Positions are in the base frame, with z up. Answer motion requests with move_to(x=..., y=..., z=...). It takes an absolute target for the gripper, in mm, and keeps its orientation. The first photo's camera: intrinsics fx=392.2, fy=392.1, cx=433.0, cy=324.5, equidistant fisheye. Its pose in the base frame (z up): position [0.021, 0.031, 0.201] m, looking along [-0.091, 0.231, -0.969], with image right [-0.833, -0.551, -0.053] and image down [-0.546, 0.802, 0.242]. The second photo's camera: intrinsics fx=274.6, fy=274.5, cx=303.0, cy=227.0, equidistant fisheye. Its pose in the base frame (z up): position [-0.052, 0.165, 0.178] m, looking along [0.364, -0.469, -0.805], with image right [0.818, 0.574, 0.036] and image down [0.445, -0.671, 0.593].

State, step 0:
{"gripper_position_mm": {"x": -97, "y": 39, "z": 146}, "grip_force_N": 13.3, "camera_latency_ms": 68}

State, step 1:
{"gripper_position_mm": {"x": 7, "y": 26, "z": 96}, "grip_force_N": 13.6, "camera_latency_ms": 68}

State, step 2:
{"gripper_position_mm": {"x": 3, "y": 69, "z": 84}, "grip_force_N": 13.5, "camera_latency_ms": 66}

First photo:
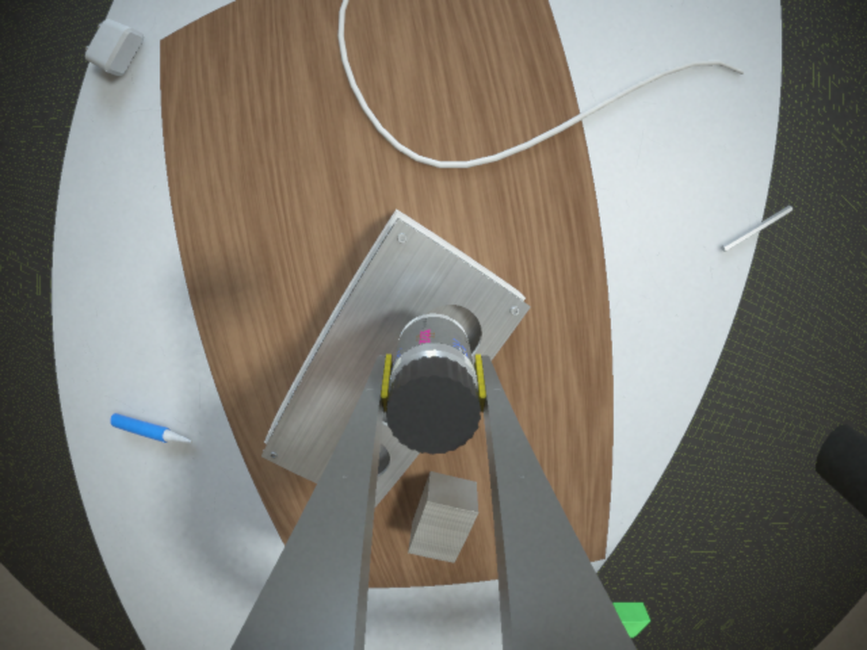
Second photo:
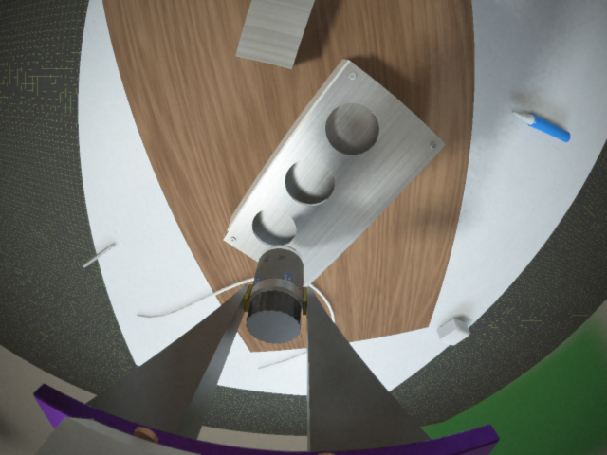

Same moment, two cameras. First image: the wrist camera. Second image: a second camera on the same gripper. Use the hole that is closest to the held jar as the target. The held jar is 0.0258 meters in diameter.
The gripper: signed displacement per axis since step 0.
{"x": 100, "y": 30, "z": -62}
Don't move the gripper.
move_to(x=3, y=69, z=84)
